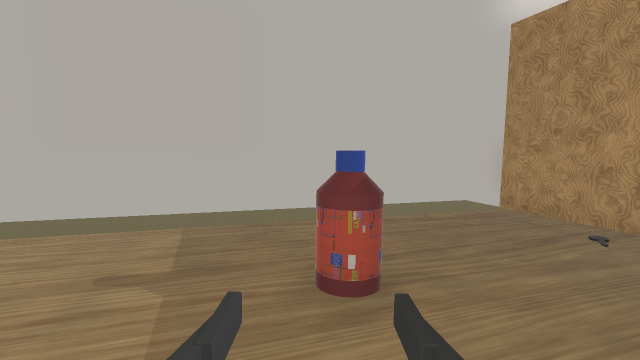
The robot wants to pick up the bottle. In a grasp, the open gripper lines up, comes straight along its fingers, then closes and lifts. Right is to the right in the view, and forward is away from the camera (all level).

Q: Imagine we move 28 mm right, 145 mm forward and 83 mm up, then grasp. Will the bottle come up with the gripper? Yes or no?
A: No

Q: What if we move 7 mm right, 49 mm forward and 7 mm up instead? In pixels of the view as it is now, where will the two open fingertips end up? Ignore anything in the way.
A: (271, 258) and (387, 259)

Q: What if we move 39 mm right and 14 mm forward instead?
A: (322, 295) and (461, 297)

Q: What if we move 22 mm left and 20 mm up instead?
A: (196, 266) and (349, 268)

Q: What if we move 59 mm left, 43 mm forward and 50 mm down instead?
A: (165, 348) and (281, 350)

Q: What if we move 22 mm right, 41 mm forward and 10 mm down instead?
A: (293, 291) and (413, 292)

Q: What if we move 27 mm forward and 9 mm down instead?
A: (253, 299) and (382, 301)

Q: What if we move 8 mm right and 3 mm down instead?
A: (257, 312) and (409, 314)

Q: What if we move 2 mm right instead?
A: (246, 307) and (397, 309)
